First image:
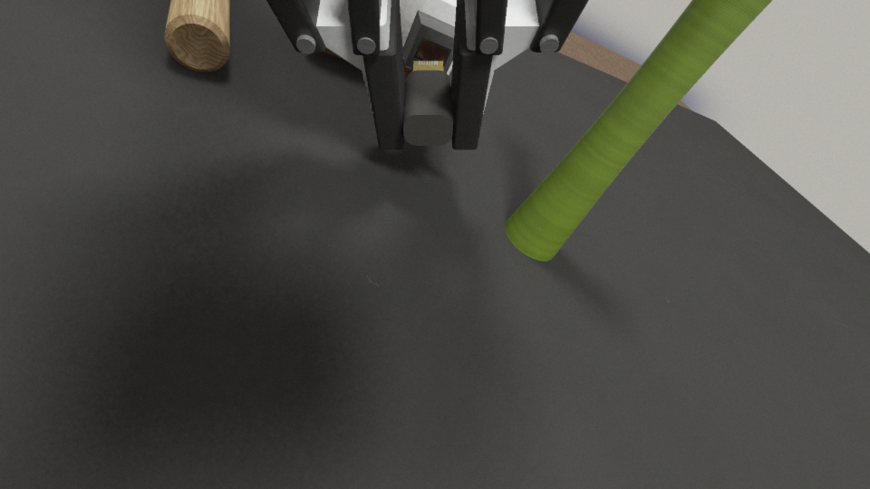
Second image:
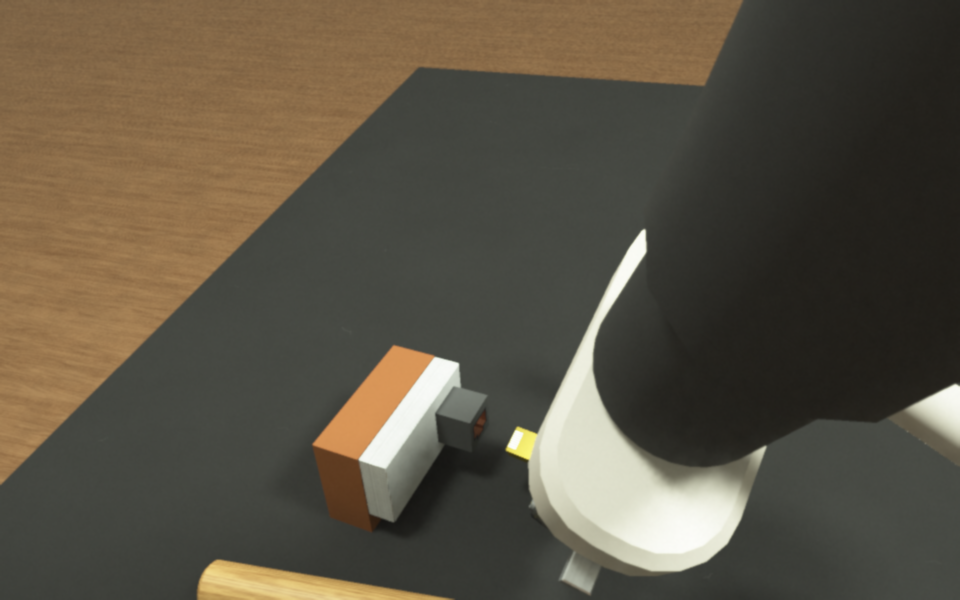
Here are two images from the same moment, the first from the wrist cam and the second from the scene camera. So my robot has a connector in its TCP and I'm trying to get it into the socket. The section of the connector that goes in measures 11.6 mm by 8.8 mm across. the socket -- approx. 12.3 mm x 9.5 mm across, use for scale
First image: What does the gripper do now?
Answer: Swing the connector's back end 5 degrees right and 4 degrees away from the camera, pivoting on its leading end. Twist it 24 degrees clockwise, as seen from its back end. Move the connector 3.3 mm right and 1.8 mm away from the camera. Then slide it straight in.
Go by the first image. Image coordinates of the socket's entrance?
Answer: (432, 53)
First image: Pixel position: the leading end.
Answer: (428, 69)
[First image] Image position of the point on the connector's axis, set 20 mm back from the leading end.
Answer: (428, 90)
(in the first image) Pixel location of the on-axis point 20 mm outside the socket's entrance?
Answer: (438, 74)
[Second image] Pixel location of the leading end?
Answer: (512, 441)
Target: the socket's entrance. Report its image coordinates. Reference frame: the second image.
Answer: (479, 423)
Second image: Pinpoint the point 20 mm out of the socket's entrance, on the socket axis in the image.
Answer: (521, 435)
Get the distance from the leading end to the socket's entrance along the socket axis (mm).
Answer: 17.4
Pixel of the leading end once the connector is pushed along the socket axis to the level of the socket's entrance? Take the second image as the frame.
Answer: (476, 430)
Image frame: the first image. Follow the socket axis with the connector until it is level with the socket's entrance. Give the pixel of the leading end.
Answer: (424, 51)
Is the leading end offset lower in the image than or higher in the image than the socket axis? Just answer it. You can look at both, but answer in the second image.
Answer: Lower
